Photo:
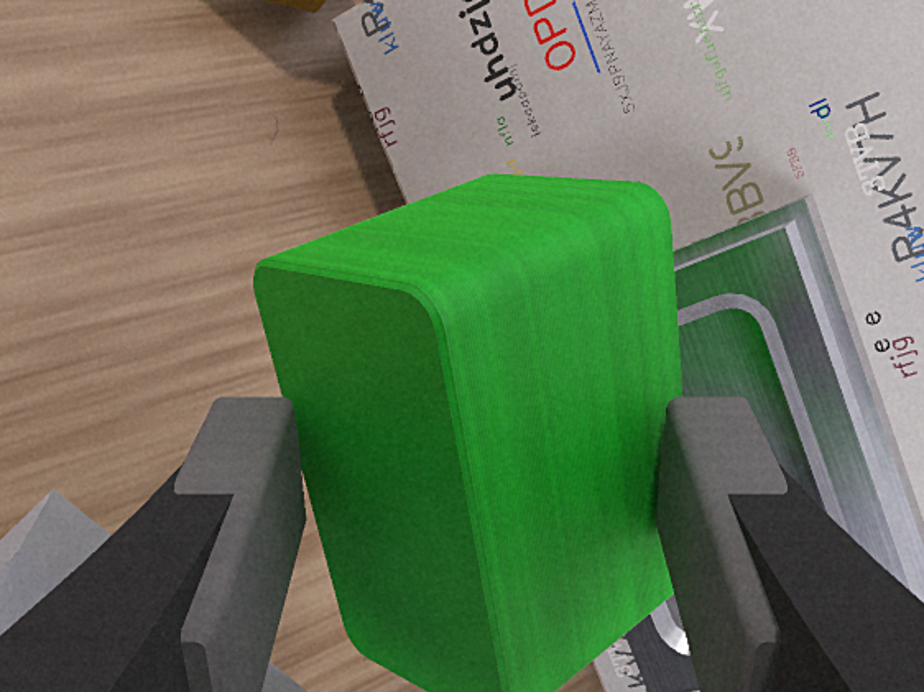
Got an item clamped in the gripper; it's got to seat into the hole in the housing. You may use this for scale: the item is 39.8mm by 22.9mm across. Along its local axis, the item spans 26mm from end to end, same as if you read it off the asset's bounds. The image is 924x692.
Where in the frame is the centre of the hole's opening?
x=711, y=485
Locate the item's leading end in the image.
x=587, y=385
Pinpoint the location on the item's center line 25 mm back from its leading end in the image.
x=394, y=498
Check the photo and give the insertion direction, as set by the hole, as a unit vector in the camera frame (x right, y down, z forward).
[0.34, -0.30, 0.89]
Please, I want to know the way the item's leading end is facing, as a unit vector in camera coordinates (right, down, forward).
[0.70, -0.44, 0.56]
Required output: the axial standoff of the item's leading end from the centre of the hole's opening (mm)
33.0 mm
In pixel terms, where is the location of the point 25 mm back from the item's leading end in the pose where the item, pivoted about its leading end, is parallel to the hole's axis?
x=503, y=452
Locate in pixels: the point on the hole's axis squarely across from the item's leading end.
x=663, y=581
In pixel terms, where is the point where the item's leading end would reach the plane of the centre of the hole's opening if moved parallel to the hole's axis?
x=654, y=331
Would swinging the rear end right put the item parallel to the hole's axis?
yes
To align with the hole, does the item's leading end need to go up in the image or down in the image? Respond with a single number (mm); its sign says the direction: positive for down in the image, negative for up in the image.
19.3
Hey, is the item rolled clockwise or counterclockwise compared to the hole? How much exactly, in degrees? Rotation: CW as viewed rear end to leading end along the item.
clockwise, 22°
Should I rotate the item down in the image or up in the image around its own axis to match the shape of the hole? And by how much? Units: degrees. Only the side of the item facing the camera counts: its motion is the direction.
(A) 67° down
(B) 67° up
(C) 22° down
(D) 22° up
D
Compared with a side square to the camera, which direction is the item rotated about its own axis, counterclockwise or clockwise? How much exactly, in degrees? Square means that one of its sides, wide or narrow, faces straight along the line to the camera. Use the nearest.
clockwise, 33°
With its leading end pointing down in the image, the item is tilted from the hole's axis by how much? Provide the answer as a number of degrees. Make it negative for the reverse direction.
-14
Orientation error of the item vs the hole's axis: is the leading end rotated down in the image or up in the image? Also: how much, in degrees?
up, 14°
